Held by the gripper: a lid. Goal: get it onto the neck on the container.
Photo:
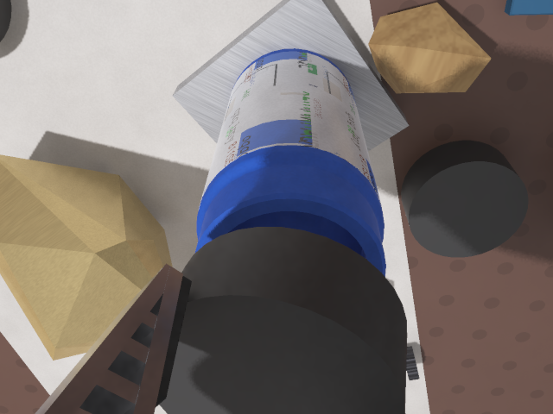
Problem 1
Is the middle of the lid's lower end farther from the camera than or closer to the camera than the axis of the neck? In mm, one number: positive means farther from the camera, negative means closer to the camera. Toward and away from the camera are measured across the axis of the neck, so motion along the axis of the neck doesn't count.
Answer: 0.0
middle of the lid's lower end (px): x=288, y=319
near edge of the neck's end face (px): x=290, y=198
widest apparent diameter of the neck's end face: 185 px
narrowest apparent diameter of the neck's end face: 141 px
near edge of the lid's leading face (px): x=289, y=227
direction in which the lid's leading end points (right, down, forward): [0.22, -0.55, 0.81]
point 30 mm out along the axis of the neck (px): x=287, y=373
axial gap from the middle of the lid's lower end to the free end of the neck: 15.0 mm
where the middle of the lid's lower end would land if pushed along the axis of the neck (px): x=288, y=276
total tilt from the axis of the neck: 11°
